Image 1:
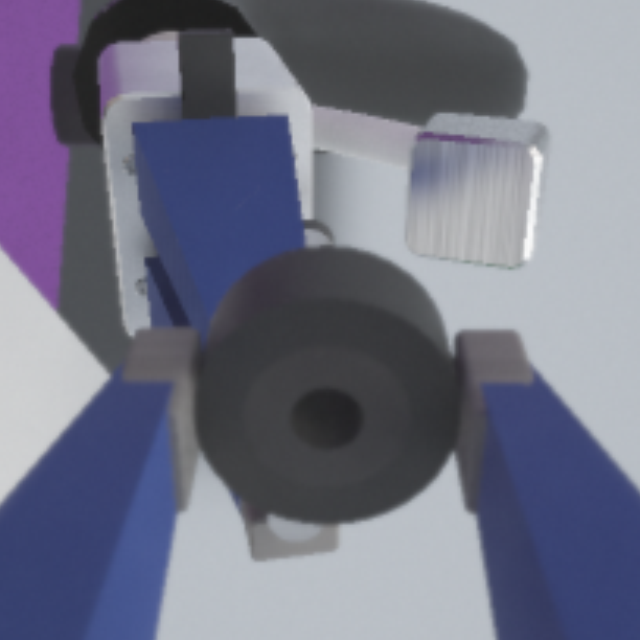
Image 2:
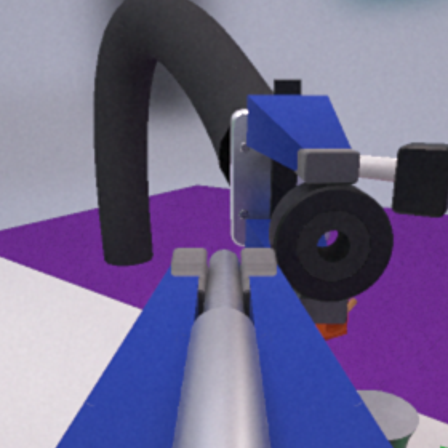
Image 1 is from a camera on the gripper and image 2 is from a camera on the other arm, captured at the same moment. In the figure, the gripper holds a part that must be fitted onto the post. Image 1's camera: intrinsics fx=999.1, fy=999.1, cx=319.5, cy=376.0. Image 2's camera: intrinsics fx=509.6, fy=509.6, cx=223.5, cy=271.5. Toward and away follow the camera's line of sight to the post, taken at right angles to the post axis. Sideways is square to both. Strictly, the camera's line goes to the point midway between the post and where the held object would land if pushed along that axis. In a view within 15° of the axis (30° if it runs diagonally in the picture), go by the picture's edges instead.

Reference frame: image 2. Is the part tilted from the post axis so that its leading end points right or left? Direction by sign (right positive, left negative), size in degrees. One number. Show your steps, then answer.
Leading end at (333, 246)
10 mm back along its center line: (327, 237)
If it were straight, that would be at (327, 237)
The difference has a component of 0.0 px left
At about 3.4 px/mm, that's 0.0 / 3.4 = 0.0 mm
Its tail end leans asin(0.0 / 10) = 0° that way
Final answer: 0
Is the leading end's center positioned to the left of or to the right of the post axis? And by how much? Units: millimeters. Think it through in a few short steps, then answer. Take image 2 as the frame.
Leading end at (333, 246), post at (224, 264)
Gap along the axis ≈ 1.8 mm
Pushed straight on, it lands at (335, 248)
Its miss has a component of 110.1 px right
Scale that way ≈ 3.61 px/mm
Offset = 110.1 / 3.61 = 30.5 mm
Final answer: right, 30.5 mm
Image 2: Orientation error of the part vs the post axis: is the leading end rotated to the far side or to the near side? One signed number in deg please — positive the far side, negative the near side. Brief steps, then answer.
Leading end at (333, 246)
10 mm back along its center line: (327, 237)
If it were straight, that would be at (327, 237)
The difference has a component of 0.0 px to the near side
At about 3.19 px/mm, that's 0.0 / 3.19 = 0.0 mm
Its tail end leans asin(0.0 / 10) = 0° that way
Final answer: 0
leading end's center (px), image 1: (327, 355)
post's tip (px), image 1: (295, 519)
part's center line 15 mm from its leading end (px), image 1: (327, 412)
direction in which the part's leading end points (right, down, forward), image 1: [0.01, -0.50, 0.86]
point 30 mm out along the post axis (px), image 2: (224, 238)
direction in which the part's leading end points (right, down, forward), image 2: [0.00, 0.31, -0.95]
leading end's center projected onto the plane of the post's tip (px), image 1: (327, 348)
